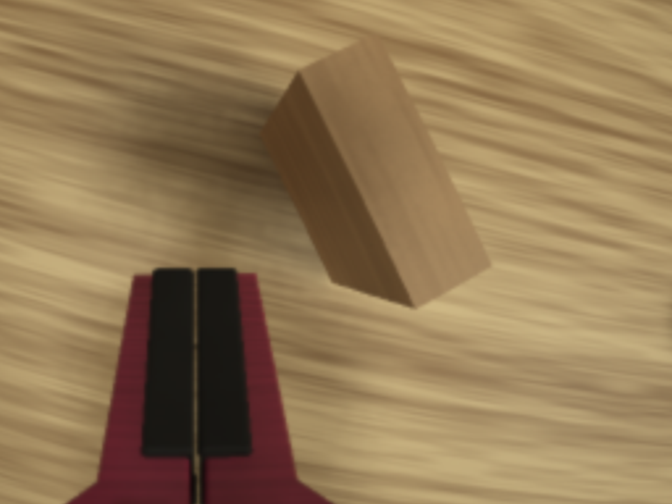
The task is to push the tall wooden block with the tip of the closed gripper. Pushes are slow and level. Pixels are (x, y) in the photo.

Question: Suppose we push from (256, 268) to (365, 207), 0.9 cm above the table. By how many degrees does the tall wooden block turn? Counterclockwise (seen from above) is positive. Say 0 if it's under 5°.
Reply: 50
